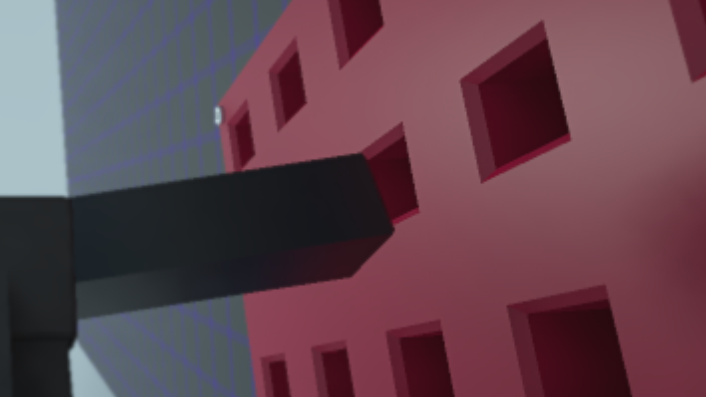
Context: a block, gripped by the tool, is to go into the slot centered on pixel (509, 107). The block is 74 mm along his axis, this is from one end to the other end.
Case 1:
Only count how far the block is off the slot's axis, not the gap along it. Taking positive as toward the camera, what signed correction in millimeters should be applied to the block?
-4 mm
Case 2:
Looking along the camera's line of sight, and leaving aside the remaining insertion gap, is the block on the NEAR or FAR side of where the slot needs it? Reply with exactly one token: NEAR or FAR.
NEAR
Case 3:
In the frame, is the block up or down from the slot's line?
It's down from the line in the frame.
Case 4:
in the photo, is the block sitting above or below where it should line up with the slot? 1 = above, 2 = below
2
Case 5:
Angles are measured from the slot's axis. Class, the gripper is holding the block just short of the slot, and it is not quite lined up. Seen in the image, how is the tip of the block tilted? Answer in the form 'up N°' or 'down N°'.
up 4.7°
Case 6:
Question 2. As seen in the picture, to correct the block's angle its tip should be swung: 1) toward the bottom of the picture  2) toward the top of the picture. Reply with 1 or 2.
1
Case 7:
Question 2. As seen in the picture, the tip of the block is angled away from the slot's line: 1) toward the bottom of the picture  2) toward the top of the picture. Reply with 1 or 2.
2
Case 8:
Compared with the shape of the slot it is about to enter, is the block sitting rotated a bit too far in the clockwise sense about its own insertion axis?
No
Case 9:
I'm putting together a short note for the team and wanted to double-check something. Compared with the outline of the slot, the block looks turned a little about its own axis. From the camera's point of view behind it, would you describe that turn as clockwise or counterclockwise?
Counterclockwise
